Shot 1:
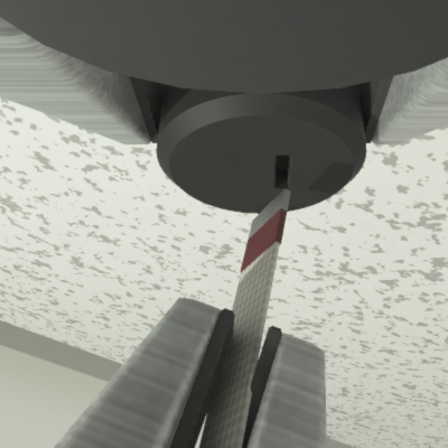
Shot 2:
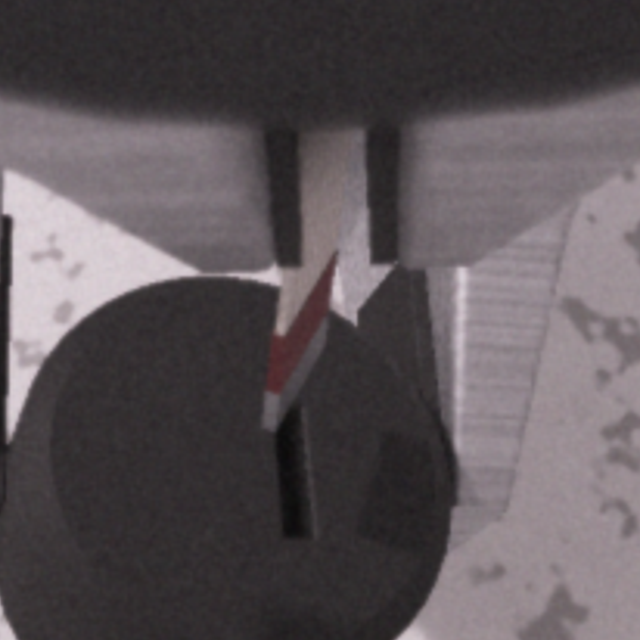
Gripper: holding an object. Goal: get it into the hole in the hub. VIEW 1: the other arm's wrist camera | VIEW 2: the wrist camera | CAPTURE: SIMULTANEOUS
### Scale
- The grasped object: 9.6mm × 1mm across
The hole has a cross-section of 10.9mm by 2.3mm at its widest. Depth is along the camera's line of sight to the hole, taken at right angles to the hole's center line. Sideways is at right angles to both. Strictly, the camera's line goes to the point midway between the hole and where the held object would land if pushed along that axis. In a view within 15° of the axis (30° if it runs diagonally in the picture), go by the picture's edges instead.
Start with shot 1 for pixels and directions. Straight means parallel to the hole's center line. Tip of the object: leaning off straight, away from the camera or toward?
Away
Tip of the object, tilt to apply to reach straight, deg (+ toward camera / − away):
15°
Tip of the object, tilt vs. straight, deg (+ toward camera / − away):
-15°
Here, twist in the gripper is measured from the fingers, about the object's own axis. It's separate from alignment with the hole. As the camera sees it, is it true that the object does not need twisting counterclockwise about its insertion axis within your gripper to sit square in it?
No
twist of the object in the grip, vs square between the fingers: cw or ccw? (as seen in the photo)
cw
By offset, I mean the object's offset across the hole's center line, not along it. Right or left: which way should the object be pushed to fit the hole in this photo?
It should be pushed to the right.
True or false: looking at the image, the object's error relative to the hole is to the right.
False
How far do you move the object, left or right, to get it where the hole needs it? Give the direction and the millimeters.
2 mm right
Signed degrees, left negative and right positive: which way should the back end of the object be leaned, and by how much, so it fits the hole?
+10°
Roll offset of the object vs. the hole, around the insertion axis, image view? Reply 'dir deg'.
cw 31
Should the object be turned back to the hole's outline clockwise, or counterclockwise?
counterclockwise
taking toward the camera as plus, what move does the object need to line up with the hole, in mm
-3 mm
